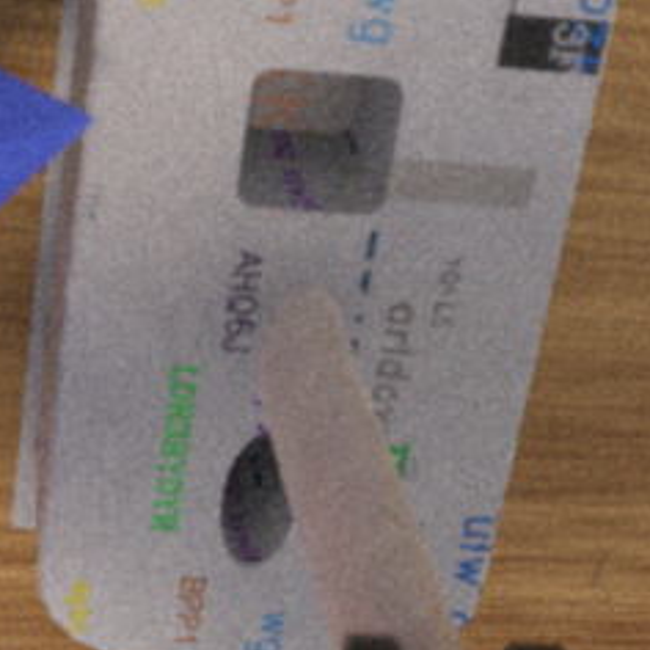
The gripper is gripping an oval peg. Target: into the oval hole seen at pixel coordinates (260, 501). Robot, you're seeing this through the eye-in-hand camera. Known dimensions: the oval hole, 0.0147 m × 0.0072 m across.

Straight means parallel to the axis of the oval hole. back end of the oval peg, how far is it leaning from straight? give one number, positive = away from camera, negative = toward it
+4.3°
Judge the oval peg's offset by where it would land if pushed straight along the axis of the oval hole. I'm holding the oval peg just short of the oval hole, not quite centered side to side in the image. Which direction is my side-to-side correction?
Leftward.
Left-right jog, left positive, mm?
6.1 mm
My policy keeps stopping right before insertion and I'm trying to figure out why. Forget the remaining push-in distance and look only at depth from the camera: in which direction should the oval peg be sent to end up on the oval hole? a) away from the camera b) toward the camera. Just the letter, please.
a
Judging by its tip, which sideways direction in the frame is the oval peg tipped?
Left
